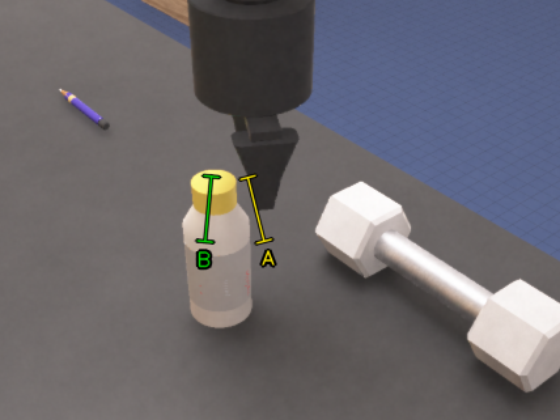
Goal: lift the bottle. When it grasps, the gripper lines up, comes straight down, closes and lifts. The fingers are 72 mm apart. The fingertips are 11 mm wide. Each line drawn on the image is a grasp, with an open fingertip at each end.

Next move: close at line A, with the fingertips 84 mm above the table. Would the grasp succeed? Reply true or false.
false
